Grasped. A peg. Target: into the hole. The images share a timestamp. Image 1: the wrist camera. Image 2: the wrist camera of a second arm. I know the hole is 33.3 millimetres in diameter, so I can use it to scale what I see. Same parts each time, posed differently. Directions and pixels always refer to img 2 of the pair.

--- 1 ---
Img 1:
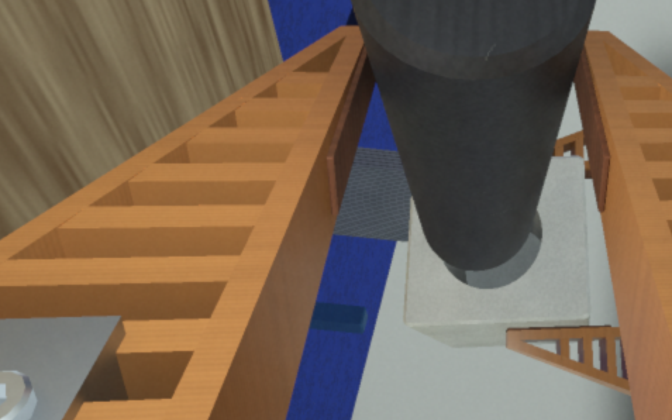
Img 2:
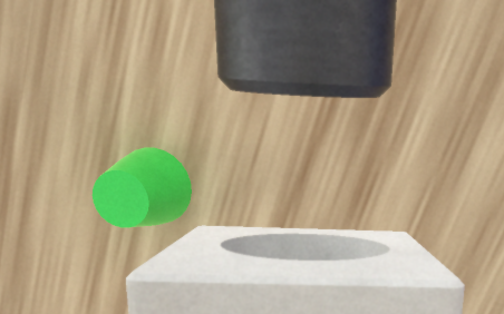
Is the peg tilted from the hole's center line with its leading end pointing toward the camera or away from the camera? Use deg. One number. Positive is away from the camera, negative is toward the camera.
7
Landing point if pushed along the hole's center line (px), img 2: [304, 244]

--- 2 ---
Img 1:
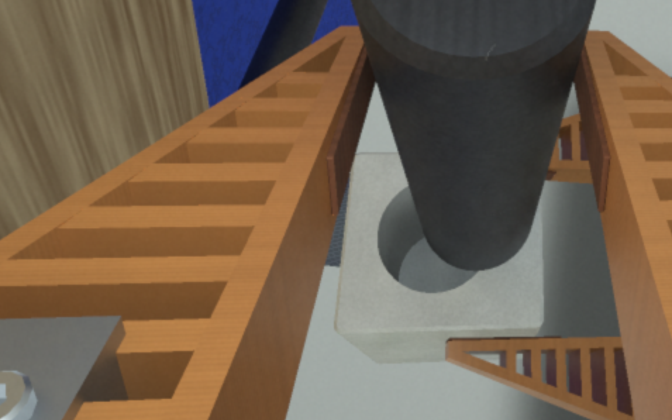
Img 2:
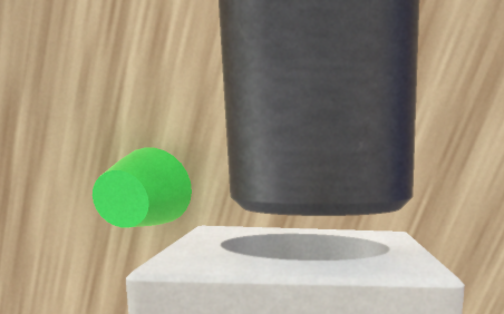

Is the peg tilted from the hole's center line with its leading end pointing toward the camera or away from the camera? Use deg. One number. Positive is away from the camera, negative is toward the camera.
0
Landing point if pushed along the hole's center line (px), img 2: [321, 256]
